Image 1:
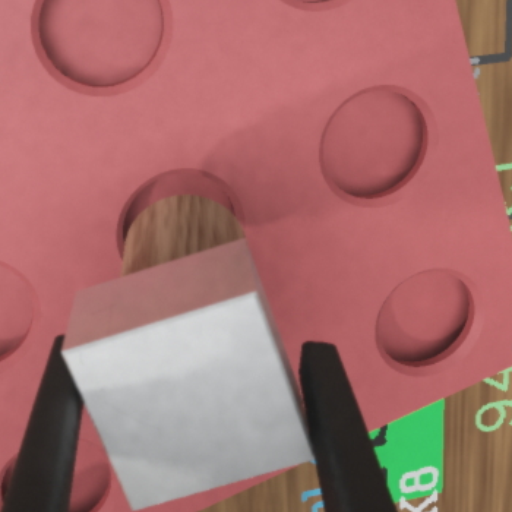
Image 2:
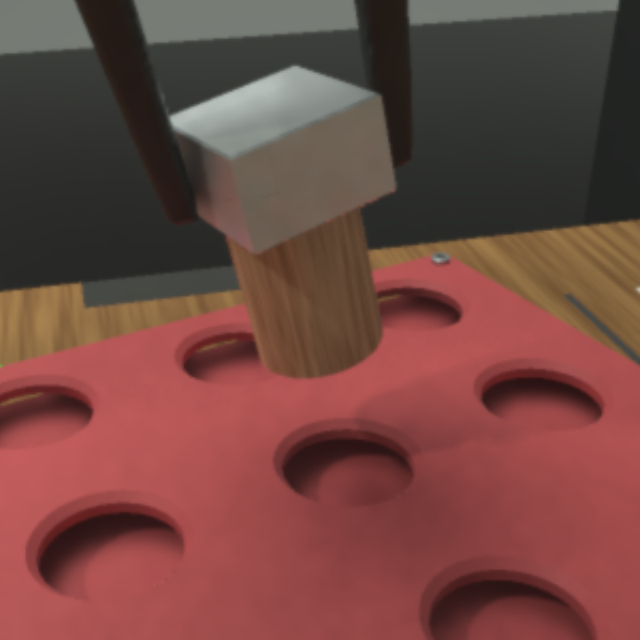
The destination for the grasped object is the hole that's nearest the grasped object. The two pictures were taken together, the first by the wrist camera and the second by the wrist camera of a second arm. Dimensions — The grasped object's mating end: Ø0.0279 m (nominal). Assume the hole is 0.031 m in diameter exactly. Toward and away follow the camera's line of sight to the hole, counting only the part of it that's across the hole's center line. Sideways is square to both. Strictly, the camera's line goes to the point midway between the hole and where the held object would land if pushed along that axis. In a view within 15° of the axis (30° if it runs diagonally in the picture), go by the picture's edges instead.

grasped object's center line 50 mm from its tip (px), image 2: [270, 127]
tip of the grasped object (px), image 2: [320, 341]
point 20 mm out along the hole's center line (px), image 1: [199, 264]
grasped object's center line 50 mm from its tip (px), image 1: [190, 392]
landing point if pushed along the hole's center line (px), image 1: [162, 207]
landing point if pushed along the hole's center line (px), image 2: [320, 444]
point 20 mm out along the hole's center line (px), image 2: [349, 386]
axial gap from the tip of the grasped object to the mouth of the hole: 27.9 mm
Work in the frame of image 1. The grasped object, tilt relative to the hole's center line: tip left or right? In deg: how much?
right, 11.5°
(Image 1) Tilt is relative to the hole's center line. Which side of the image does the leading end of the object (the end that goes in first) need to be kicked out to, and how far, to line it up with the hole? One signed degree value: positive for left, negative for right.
11.5°
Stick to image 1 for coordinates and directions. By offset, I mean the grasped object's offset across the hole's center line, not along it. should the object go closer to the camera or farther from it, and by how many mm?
farther from the camera, 8.7 mm
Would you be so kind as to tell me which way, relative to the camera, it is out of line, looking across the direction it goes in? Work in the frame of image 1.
Toward the camera
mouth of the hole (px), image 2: [348, 459]
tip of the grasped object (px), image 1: [186, 252]
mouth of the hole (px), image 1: [181, 231]
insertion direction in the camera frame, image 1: [-0.19, -0.23, 0.96]
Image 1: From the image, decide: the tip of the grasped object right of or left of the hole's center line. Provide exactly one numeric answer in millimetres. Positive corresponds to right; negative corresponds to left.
-1.5
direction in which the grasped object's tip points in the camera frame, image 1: [0.02, -0.26, 0.97]
